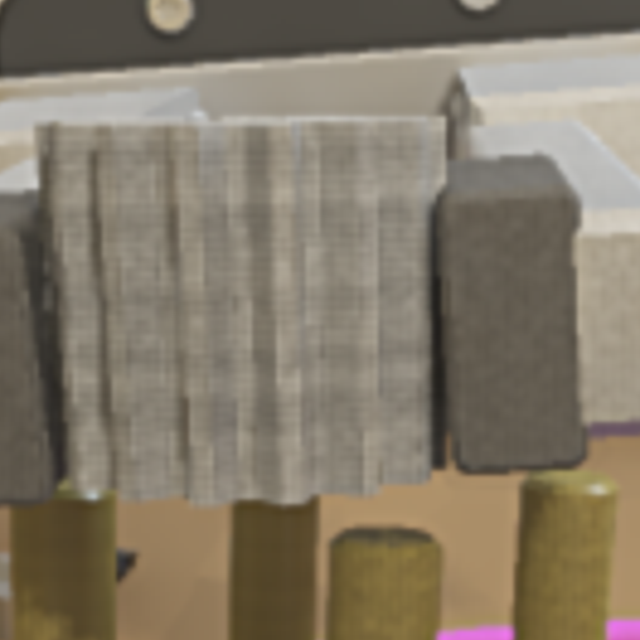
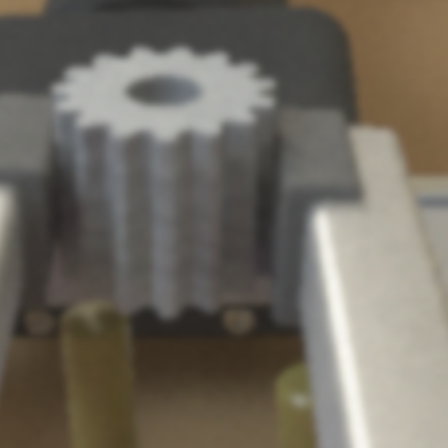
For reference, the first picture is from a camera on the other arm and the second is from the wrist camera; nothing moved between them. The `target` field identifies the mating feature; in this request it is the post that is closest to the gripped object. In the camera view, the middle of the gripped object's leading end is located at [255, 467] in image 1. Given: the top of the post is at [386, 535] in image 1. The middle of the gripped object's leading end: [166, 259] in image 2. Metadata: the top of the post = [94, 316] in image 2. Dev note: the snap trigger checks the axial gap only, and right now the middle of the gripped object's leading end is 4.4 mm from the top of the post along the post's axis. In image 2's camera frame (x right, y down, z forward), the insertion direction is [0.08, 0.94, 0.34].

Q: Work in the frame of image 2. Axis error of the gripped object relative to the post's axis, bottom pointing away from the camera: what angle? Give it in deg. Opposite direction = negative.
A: 0
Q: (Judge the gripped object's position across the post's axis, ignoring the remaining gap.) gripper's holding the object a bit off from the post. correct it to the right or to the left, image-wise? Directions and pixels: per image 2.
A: to the left
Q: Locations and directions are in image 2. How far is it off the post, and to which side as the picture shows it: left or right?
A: 8 mm to the right
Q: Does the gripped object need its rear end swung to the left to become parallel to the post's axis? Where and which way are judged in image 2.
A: Yes
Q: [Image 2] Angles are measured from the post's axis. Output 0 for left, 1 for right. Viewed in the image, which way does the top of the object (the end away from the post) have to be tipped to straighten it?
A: 0
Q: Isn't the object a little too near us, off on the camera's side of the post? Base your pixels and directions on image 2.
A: No
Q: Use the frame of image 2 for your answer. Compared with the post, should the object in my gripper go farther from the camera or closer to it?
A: It should go closer to the camera.
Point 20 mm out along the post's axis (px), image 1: [399, 187]
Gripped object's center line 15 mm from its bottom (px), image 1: [244, 195]
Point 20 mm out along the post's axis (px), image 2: [77, 140]
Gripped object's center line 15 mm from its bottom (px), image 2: [164, 126]
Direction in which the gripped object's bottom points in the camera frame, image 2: [0.02, 0.94, 0.34]
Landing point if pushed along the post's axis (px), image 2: [168, 296]
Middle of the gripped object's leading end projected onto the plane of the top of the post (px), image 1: [254, 542]
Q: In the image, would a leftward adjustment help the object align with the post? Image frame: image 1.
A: No
